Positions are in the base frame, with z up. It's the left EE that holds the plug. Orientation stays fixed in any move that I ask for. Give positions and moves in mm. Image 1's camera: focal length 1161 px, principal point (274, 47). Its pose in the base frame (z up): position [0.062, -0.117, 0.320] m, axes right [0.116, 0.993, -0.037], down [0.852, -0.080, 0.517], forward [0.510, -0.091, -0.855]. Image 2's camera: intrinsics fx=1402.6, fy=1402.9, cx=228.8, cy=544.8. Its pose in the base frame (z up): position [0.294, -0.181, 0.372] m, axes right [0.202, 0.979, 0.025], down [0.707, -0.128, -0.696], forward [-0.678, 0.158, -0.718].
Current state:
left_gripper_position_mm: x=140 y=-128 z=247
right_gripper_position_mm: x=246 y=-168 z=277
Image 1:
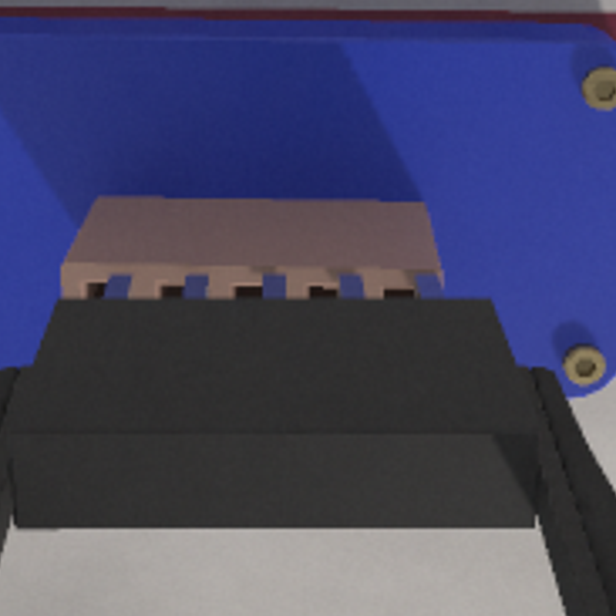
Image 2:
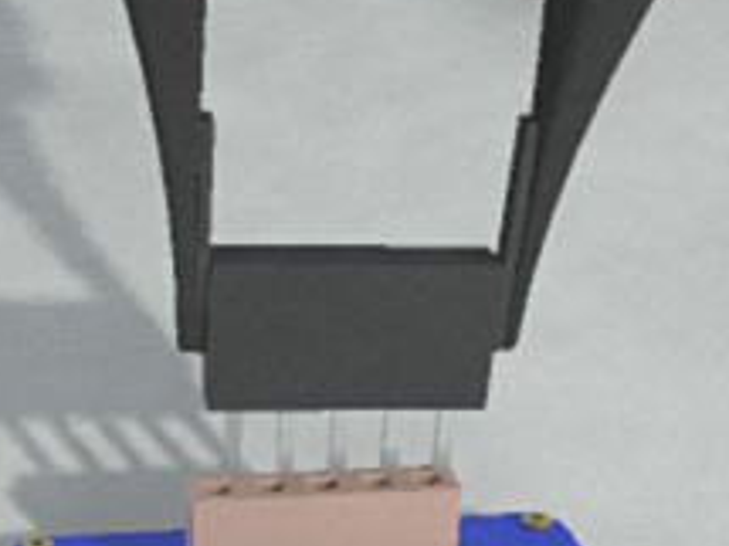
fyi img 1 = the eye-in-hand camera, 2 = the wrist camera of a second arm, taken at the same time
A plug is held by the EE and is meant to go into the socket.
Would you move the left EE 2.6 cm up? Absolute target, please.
x=140 y=-128 z=273
